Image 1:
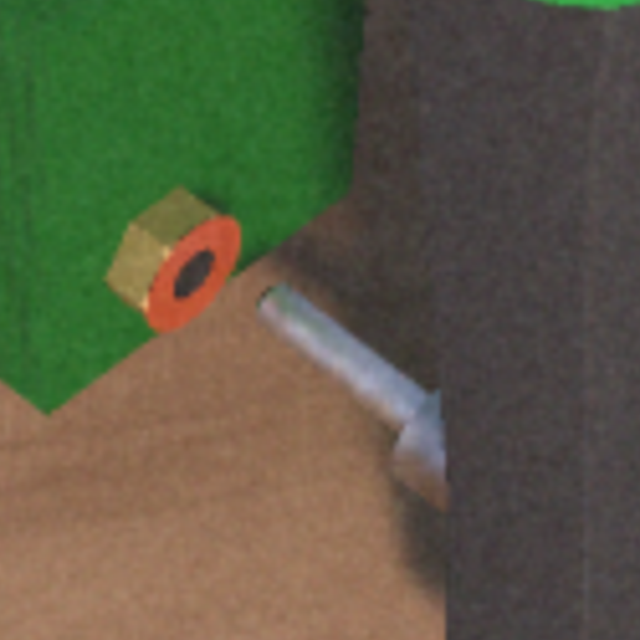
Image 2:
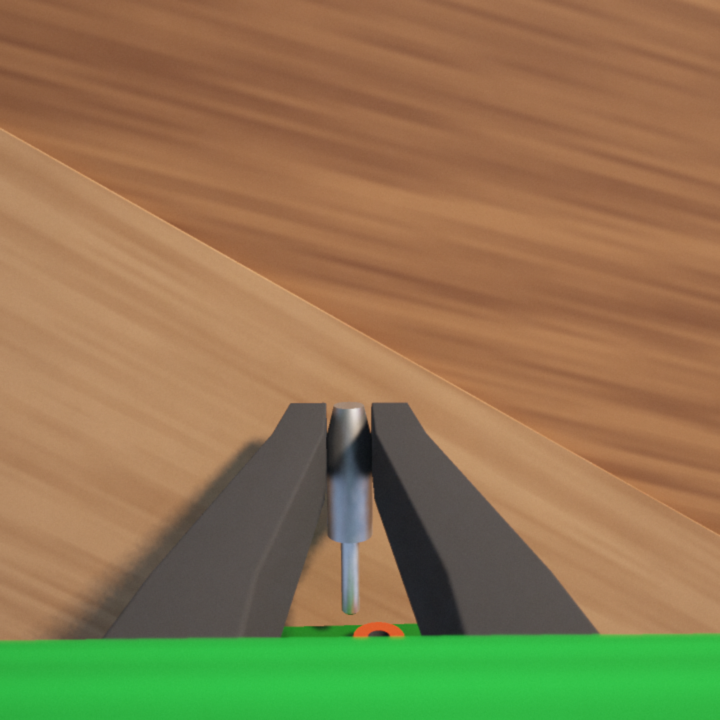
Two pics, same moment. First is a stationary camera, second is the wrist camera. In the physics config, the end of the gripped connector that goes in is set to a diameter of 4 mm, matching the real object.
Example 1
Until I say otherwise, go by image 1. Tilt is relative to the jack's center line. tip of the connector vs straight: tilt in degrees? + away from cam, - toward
-3°
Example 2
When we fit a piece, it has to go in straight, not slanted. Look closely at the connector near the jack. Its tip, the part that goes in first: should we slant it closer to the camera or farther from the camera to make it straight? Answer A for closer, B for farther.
B
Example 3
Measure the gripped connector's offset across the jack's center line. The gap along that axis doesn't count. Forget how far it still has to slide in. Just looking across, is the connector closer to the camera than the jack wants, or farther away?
farther away
